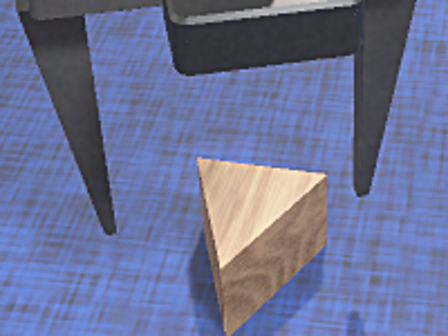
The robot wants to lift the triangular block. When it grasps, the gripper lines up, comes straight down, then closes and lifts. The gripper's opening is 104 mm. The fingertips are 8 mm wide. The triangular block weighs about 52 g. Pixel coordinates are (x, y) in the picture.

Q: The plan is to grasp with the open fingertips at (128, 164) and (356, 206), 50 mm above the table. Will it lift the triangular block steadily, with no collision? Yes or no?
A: No
